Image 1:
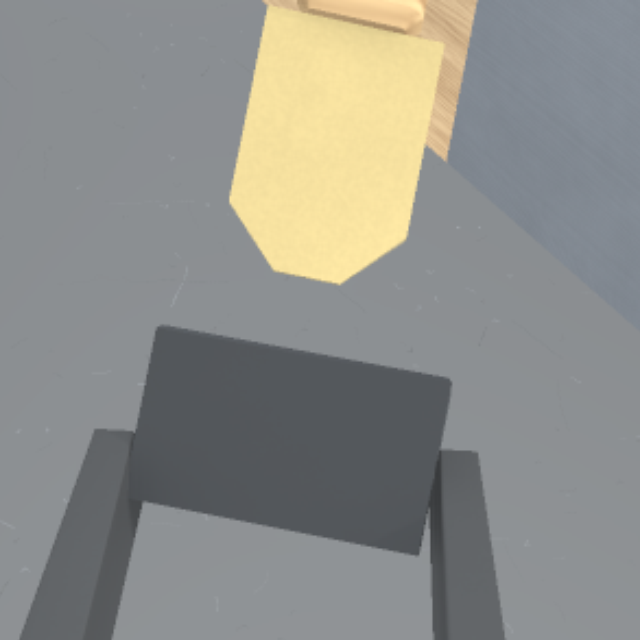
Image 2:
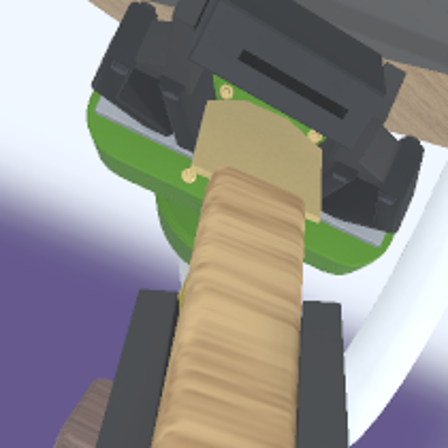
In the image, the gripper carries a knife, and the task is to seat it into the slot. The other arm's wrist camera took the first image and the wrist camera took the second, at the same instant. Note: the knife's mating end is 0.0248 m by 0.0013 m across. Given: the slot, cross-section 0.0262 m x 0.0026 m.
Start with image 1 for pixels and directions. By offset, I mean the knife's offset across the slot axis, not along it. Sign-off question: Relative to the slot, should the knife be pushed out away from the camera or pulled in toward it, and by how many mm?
Out away from the camera, 3 mm
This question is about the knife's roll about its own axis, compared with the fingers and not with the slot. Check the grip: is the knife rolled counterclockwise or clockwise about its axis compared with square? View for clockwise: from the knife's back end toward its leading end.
clockwise
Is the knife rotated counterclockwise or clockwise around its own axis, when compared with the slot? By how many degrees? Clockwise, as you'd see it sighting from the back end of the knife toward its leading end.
counterclockwise, 6°
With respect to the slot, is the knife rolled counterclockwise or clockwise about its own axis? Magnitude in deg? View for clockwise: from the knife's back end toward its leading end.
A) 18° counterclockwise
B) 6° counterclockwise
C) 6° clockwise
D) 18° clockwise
B
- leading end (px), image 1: x=306, y=277
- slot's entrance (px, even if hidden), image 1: x=323, y=362
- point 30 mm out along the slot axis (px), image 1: x=364, y=155
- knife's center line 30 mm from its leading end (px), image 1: x=349, y=65
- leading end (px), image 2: x=266, y=111
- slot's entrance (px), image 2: x=294, y=85
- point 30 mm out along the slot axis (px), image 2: x=289, y=147
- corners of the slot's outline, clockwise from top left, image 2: x=243, y=48, x=349, y=110, x=342, y=119, x=237, y=59
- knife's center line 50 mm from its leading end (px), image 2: x=251, y=237
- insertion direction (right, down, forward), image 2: [-0.01, -0.65, 0.76]
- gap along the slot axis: 10 mm
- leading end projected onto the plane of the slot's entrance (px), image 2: x=269, y=91
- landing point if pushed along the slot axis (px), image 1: x=292, y=351
